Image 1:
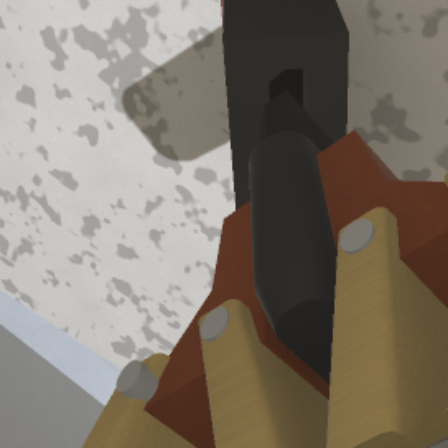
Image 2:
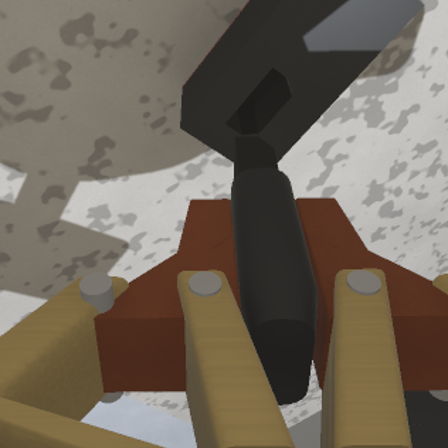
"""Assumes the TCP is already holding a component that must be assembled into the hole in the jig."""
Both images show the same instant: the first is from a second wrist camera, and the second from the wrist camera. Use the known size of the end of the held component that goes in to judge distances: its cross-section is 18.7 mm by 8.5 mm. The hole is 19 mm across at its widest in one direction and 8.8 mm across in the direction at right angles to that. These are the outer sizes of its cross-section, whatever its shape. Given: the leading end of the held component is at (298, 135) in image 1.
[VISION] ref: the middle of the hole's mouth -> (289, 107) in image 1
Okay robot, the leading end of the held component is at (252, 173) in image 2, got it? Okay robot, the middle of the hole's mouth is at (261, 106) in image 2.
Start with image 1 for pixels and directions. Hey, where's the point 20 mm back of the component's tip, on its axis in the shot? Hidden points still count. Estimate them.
(310, 198)
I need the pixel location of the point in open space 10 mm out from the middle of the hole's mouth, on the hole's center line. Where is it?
(293, 130)
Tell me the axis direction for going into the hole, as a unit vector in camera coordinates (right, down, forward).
[0.00, -0.48, 0.88]
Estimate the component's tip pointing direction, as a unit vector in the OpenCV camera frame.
[0.00, -0.47, 0.88]
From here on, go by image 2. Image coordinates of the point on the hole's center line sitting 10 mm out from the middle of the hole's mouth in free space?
(266, 123)
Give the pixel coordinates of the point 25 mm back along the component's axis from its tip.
(263, 246)
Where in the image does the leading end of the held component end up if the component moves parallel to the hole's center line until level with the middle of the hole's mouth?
(244, 125)
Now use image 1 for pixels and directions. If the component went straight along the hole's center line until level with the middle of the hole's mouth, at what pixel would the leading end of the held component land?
(289, 80)
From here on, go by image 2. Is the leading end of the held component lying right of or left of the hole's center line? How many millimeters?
5.3 mm left
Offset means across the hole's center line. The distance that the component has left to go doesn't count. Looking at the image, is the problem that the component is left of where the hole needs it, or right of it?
It's left of it.
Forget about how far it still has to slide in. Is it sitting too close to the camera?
No
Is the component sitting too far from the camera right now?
Yes
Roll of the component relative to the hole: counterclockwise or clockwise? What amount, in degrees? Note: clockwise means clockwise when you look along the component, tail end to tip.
37° counterclockwise
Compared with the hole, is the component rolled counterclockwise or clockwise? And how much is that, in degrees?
37° counterclockwise
